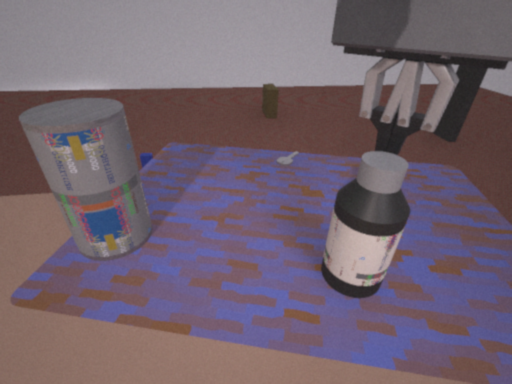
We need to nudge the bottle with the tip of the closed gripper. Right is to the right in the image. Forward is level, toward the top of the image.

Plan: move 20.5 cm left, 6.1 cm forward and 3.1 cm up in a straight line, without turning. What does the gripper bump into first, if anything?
Nothing
